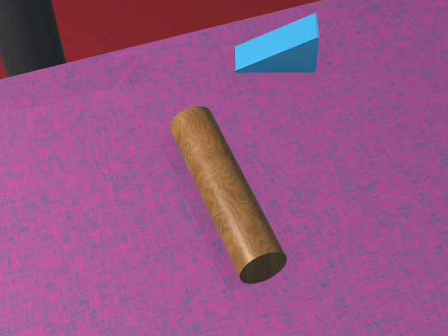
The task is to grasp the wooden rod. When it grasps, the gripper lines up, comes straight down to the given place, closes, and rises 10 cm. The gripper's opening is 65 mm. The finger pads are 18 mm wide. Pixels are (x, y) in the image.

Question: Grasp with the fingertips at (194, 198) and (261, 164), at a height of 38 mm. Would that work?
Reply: No
